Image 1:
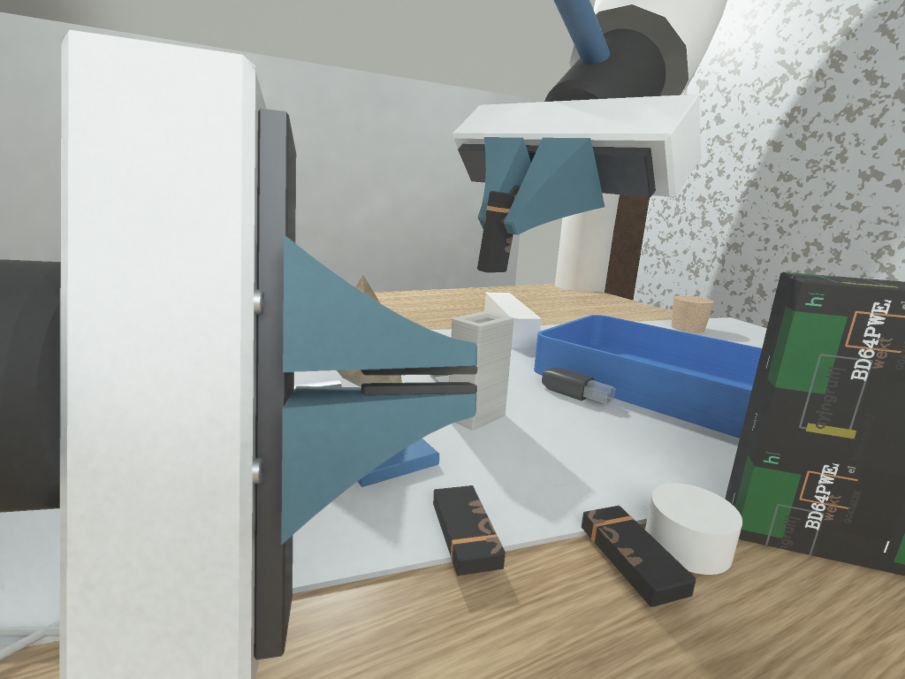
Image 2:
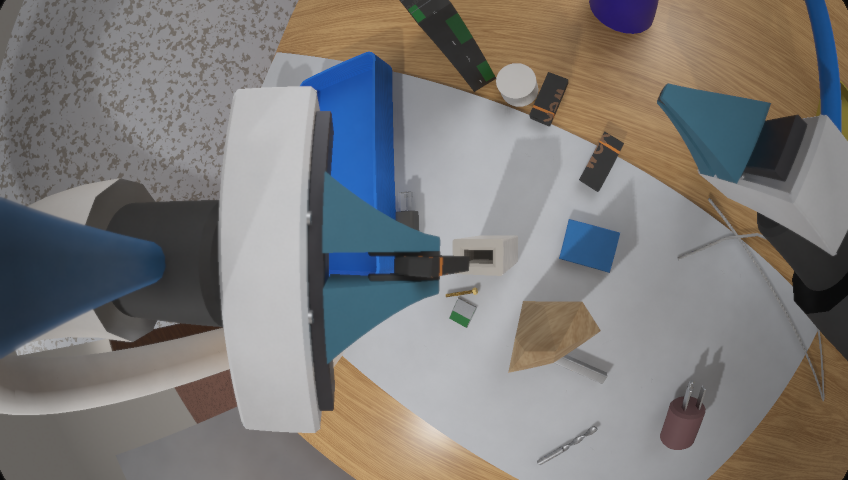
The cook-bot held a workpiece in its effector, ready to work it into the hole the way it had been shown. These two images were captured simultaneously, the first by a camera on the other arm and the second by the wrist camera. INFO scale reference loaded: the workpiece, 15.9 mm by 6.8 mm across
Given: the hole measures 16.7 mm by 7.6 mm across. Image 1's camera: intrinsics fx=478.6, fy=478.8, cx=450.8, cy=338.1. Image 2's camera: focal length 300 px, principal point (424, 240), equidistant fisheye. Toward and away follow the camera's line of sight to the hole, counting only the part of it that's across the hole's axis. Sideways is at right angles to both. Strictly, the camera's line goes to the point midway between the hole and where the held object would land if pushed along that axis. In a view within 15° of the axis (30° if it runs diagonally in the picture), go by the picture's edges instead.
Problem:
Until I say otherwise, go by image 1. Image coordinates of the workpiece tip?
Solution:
(491, 271)

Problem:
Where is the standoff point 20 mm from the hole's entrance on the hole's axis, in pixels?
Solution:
(486, 279)

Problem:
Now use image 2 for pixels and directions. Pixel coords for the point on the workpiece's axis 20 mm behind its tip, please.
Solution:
(435, 264)

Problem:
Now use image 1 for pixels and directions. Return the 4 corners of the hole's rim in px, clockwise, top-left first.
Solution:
(467, 319), (487, 314), (499, 317), (478, 322)

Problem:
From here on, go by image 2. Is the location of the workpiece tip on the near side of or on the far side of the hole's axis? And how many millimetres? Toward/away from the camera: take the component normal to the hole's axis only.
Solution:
far side, 4 mm

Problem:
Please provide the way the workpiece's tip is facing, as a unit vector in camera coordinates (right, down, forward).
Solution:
[0.48, 0.03, 0.87]

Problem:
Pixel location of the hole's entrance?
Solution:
(477, 257)

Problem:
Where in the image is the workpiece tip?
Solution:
(454, 262)

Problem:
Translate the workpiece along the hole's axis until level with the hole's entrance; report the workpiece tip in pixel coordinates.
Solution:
(469, 257)

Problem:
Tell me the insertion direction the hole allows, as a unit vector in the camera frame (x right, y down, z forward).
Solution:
[0.44, -0.05, 0.90]

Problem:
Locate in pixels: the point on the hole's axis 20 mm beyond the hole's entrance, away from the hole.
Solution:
(465, 261)

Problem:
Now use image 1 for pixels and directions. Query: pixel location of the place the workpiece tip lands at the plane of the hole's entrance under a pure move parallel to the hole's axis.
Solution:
(488, 316)

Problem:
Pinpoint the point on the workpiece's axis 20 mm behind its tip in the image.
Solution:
(498, 231)

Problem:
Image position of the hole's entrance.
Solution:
(483, 318)

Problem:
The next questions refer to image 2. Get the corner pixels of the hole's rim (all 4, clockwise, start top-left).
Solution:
(462, 249), (492, 250), (492, 264), (462, 263)

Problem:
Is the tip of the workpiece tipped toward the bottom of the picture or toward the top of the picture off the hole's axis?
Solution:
down

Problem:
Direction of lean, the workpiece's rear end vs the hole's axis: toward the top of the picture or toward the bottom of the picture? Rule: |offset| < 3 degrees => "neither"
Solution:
up

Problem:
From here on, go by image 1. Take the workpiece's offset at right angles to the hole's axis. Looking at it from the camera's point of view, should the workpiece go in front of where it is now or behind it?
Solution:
front

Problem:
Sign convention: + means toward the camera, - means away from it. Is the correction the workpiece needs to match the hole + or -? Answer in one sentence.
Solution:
The correction is +.
